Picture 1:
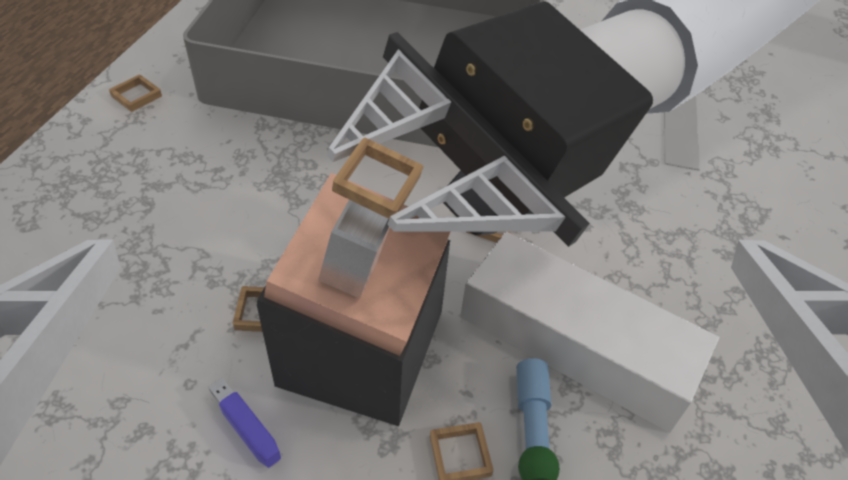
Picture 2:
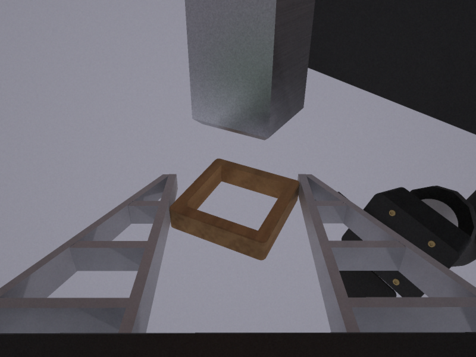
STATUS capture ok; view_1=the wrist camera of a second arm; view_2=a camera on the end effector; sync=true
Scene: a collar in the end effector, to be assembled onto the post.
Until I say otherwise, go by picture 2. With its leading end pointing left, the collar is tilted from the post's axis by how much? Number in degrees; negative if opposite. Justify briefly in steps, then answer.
Leading end at (237, 194)
10 mm back along its center line: (237, 222)
If it were straight, that would be at (237, 224)
The difference has a component of 0.4 px left
At about 3.67 px/mm, that's 0.4 / 3.67 = 0.1 mm
Its tail end leans asin(0.1 / 10) = 1° that way, so its leading end points right
Answer: -1
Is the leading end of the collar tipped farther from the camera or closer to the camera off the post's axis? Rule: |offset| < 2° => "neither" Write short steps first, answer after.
Leading end at (237, 194)
10 mm back along its center line: (237, 222)
If it were straight, that would be at (237, 224)
The difference has a component of 1.5 px farther from the camera
At about 2.36 px/mm, that's 1.5 / 2.36 = 0.6 mm
Its tail end leans asin(0.6 / 10) = 3° that way, so its leading end points closer to the camera
Answer: closer
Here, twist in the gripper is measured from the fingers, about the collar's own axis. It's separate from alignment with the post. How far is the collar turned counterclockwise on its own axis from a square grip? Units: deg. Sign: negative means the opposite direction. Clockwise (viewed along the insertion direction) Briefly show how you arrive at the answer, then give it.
Across its leading end, its midline runs from (194, 180) to (285, 209)
Square in the fingers, that would run from (187, 193) to (287, 194)
So it's rolled about 26° counterclockwise
Answer: 26
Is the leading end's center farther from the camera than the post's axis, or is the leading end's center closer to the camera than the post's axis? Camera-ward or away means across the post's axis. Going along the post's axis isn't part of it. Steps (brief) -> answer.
Picture 2: leading end at (237, 194), post at (249, 119)
Picture 1: leading end at (377, 183), post at (363, 222)
Let g be the gap along the axis, d the offset away from picture 2's camera, and s the offset to the right in picture 2
s ≈ -2.6 mm
In picture 2 it looks 19.1 mm out along the axis: 0.92 g - 0.4 d - 0.01 s = 19.1
In picture 1 it looks 0.2 mm across the axis (right is positive): -0.59 d + 0.81 s = 0.2
Solving: g = 19.0 mm, d = -3.9 mm
Answer: closer
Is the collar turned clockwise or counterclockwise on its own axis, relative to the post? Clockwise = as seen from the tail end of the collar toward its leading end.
clockwise
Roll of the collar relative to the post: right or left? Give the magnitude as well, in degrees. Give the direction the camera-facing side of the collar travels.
right, 5°
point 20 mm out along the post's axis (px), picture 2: (247, 188)
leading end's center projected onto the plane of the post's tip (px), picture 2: (238, 126)
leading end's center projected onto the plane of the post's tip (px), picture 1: (367, 213)
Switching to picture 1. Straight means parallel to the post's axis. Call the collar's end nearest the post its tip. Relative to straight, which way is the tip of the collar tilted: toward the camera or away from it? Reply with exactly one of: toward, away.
away
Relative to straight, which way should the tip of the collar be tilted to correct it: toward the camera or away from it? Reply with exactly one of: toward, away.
toward
